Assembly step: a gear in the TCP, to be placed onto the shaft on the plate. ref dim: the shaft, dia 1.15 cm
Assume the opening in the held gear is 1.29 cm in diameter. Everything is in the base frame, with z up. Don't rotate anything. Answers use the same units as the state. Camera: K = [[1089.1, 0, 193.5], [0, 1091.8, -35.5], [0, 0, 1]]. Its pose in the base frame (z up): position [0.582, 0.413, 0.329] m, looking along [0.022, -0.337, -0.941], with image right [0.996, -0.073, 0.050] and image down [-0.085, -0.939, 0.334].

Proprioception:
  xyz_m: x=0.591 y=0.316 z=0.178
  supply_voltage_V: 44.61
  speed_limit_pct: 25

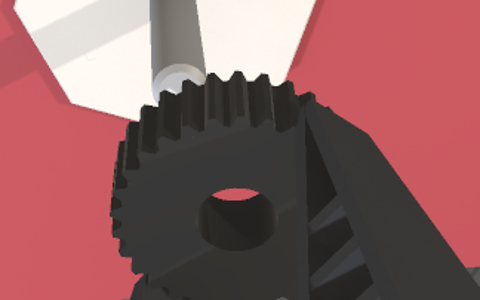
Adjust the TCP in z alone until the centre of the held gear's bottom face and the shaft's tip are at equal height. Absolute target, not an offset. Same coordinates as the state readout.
x=0.591 y=0.316 z=0.137
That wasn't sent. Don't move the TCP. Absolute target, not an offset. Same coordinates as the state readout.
x=0.591 y=0.316 z=0.178
